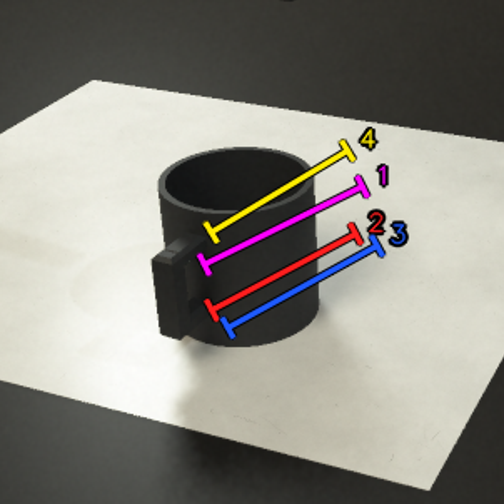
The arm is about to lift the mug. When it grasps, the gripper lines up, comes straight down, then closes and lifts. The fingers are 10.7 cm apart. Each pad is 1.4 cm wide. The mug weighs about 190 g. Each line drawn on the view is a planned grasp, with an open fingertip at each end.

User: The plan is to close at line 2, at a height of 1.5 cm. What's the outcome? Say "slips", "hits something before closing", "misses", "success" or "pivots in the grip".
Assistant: hits something before closing
